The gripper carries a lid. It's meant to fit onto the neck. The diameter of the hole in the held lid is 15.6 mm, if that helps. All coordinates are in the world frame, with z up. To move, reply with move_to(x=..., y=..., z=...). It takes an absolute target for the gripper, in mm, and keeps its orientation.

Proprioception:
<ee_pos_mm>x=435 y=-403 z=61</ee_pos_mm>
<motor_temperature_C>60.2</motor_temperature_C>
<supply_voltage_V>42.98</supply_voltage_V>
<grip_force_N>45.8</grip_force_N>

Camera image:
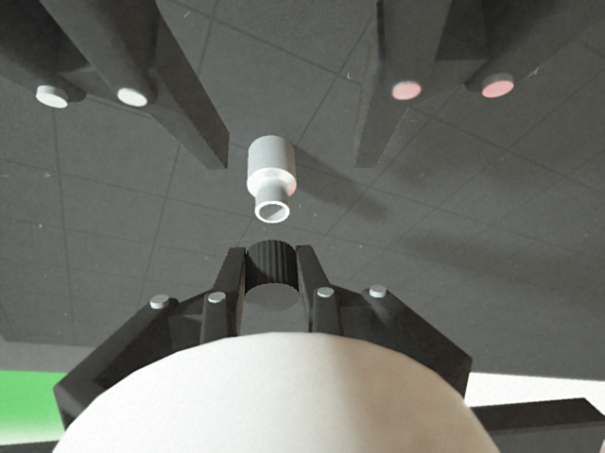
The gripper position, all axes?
x=435 y=-403 z=61
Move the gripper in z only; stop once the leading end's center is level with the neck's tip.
move_to(x=435, y=-403, z=39)
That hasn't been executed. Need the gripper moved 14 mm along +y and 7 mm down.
move_to(x=435, y=-389, z=54)
